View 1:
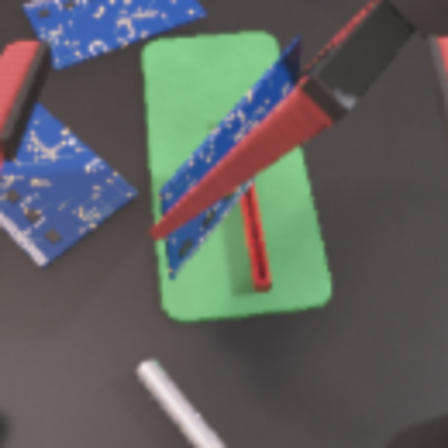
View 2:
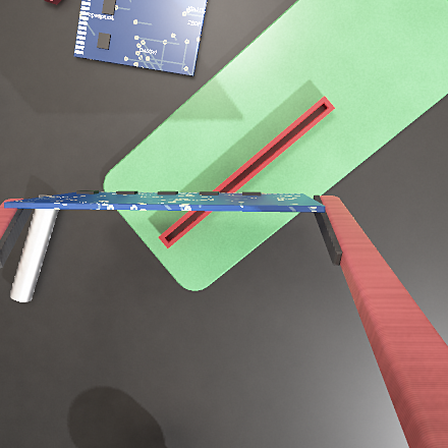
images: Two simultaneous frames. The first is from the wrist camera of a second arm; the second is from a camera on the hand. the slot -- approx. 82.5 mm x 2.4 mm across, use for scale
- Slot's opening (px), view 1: (247,191)
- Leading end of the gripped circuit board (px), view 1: (235,201)
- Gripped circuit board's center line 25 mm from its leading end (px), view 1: (235,160)
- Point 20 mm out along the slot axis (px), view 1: (248,161)
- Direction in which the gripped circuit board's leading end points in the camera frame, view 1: [-0.04, 0.70, 0.71]
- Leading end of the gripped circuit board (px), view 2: (187,194)
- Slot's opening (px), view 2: (243,175)
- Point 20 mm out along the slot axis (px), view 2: (241,176)
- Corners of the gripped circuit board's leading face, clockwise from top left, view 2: (83,191), (297,193), (297,198), (84,195)
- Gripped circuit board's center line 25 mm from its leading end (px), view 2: (175,199)
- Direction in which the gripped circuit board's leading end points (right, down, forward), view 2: [0.13, -0.10, 0.99]
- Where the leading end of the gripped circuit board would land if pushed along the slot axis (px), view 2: (195,191)
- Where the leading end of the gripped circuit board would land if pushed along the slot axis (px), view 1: (235,232)
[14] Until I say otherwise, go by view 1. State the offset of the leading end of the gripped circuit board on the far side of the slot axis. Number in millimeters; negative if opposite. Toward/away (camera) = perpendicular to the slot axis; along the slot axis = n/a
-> -20
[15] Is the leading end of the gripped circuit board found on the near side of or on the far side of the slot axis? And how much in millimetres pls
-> 20 mm to the near side
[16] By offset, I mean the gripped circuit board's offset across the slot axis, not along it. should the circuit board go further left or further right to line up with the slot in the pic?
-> further right
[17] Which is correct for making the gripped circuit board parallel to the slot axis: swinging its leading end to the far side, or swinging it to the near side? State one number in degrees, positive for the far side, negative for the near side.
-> 1
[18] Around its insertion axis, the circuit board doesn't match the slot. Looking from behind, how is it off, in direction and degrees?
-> Clockwise by 41°
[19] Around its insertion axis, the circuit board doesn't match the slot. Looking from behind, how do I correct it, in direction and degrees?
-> Counter-clockwise by 41°
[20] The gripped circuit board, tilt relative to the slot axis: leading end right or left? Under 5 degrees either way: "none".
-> none
